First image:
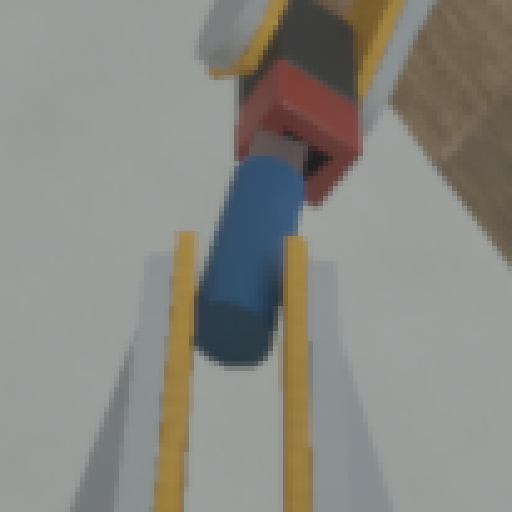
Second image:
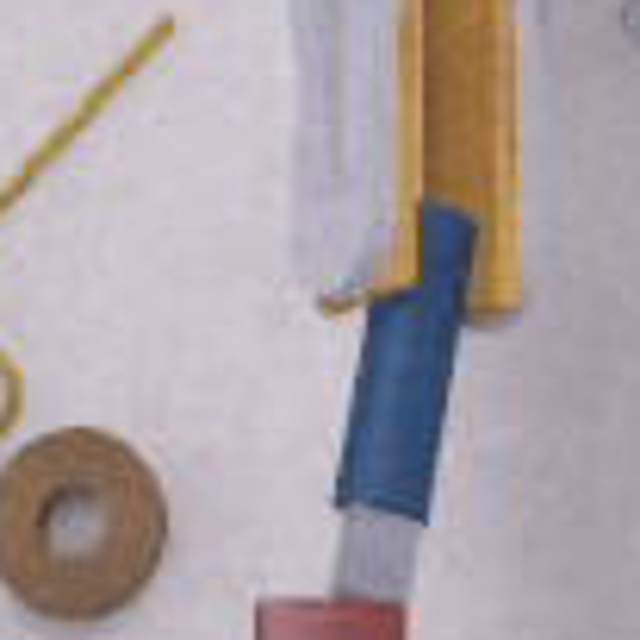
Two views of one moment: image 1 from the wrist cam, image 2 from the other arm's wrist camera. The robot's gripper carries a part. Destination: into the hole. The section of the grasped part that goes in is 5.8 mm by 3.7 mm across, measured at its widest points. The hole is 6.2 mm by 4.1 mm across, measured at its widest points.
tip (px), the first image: [277, 150]
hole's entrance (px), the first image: [298, 156]
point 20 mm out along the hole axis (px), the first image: [300, 292]
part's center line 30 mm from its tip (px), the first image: [230, 333]
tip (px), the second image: [364, 601]
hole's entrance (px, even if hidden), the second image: [331, 609]
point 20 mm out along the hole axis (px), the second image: [336, 342]
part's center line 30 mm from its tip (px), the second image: [431, 219]
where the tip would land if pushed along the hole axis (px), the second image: [364, 610]
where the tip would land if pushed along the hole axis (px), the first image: [277, 146]

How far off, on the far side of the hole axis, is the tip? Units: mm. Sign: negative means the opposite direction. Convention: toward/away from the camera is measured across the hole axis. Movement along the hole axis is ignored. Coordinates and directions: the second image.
0

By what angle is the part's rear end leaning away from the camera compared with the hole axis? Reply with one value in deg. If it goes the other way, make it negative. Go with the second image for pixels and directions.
0

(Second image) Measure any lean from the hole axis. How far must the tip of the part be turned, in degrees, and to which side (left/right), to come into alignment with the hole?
10 degrees, right

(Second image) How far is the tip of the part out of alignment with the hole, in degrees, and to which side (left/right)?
10 degrees, left

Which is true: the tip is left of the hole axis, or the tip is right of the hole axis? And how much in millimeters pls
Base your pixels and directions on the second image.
right, 2 mm

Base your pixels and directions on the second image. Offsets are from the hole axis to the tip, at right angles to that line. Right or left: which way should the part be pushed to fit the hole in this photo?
It should be pushed to the left.

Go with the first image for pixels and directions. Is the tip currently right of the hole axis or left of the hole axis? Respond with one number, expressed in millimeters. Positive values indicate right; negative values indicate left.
-2

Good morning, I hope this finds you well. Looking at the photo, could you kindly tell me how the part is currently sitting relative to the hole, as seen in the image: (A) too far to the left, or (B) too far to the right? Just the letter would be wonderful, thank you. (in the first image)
A
